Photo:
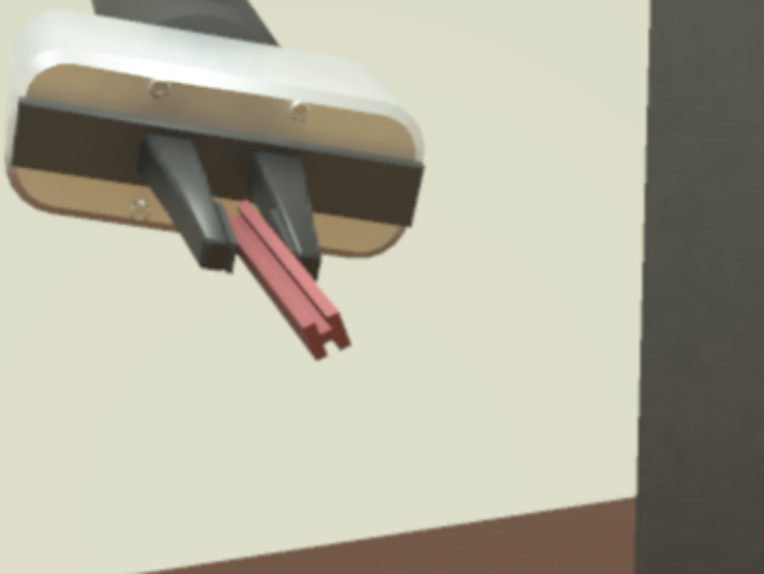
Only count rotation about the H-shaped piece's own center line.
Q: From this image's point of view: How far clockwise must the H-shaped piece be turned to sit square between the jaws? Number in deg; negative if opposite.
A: 31
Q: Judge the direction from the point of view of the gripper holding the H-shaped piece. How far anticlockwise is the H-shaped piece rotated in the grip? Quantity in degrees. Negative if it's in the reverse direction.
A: -31
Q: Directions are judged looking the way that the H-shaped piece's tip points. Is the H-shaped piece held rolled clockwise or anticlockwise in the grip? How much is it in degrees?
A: 31° clockwise
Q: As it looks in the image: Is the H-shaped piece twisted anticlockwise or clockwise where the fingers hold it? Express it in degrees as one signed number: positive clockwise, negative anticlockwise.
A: -31
